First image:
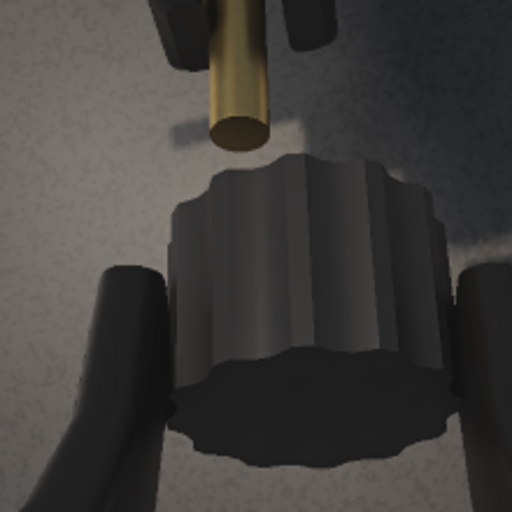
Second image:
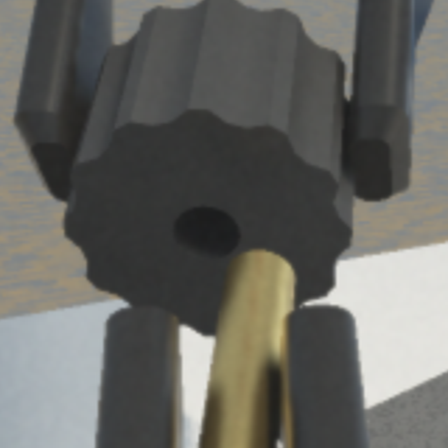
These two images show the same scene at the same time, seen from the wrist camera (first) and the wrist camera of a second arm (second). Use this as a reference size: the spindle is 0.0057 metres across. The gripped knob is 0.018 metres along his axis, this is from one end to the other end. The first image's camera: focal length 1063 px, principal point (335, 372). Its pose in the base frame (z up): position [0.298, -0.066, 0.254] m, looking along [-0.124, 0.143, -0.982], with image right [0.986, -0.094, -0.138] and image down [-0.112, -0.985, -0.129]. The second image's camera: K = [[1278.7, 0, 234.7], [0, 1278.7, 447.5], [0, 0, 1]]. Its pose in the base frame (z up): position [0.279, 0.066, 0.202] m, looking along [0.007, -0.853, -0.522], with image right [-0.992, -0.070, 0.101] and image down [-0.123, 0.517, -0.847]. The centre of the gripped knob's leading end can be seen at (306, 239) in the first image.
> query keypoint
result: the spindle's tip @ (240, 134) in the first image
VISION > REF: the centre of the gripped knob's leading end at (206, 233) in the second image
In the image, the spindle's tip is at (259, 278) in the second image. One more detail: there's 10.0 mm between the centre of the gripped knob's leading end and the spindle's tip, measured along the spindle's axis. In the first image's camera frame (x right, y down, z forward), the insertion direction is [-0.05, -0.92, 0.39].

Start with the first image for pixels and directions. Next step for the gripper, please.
Tilt the gripped knob's tail end 3° away from the viewer, pivoting on its leading end. Shift the gripped knob 5.8 mm to the left and 2.7 mm toward the viewer. Then guide it straight on.
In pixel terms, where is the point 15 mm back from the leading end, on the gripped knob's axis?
(313, 384)
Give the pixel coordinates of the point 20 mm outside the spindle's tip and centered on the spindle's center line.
(244, 325)
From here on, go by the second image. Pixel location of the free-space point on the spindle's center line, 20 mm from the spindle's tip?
(277, 141)
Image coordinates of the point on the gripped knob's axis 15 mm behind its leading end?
(222, 132)
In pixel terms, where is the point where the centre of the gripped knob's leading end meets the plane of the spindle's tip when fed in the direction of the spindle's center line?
(193, 306)
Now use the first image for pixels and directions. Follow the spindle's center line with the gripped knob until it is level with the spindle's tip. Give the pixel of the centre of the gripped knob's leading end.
(301, 149)
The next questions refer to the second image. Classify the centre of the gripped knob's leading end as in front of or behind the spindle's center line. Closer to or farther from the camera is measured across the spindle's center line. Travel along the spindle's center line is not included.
Behind
